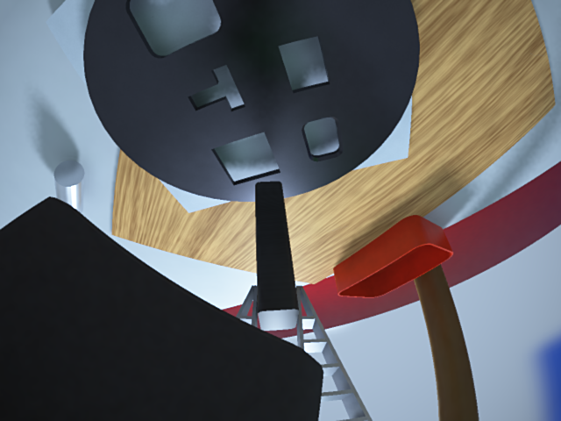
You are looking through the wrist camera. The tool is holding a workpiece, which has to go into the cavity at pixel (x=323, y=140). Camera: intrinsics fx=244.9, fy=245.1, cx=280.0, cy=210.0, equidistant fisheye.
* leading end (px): [268, 197]
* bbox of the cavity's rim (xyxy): [303, 117, 341, 161]
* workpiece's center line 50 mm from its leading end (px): [273, 262]
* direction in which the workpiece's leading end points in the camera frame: [-0.08, -0.71, 0.70]
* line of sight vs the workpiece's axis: 42 degrees
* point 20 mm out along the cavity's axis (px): [330, 158]
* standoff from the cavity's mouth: 29.0 mm
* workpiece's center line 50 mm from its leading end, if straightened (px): [273, 267]
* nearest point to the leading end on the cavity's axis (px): [333, 168]
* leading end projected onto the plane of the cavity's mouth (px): [267, 168]

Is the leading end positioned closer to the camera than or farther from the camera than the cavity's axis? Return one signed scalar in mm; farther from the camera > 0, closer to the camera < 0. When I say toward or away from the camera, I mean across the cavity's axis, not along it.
16.1

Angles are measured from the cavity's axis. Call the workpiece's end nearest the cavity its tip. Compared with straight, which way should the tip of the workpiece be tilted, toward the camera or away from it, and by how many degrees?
Toward the camera, 6°

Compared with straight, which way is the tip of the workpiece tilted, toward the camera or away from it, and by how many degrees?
Away from the camera, 6°

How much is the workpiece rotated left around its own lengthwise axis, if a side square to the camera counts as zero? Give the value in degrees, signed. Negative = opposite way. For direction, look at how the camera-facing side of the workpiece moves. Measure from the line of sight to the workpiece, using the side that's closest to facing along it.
-2

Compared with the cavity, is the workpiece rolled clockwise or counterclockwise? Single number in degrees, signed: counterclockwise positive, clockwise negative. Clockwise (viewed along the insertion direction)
-18

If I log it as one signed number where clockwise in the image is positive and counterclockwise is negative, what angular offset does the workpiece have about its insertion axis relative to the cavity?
18°

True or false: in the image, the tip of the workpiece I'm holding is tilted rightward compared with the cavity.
False
